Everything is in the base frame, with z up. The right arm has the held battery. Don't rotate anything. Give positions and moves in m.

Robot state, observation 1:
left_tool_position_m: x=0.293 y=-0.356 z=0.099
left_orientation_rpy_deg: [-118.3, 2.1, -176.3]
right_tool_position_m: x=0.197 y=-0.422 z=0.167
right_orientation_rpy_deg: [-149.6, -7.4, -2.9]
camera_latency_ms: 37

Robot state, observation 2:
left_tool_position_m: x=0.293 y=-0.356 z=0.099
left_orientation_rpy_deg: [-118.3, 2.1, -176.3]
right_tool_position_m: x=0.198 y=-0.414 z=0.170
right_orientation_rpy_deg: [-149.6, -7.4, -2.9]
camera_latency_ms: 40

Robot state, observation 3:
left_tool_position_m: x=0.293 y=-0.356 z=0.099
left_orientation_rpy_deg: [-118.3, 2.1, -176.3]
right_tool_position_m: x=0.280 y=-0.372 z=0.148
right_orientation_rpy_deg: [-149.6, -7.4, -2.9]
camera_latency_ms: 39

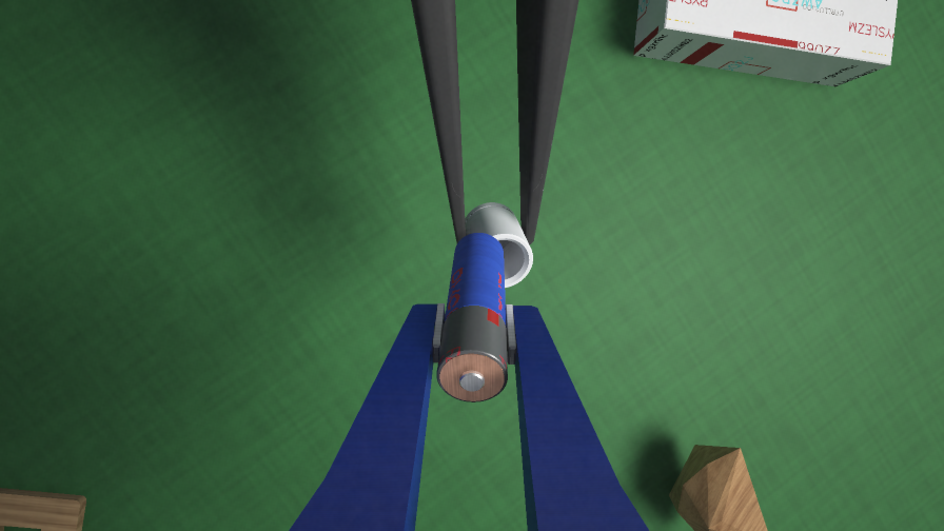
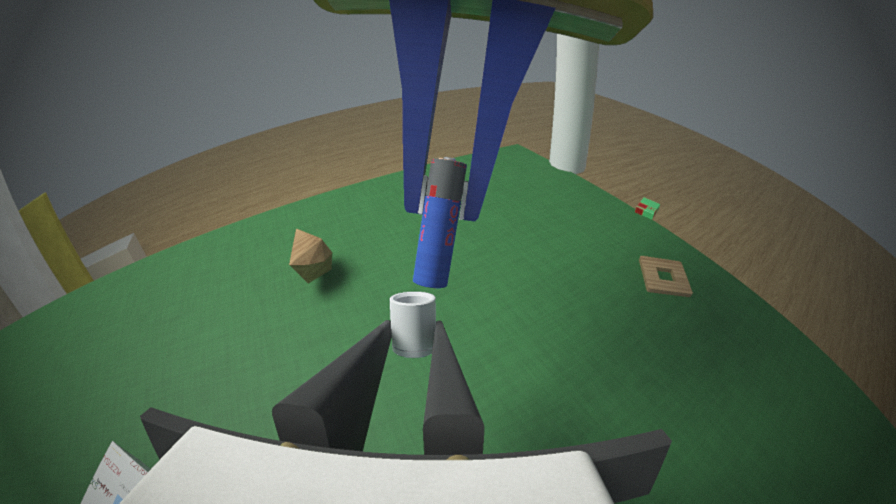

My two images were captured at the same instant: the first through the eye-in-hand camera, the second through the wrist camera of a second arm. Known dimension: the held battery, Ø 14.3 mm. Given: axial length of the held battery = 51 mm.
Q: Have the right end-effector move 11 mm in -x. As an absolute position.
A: x=0.269 y=-0.372 z=0.148
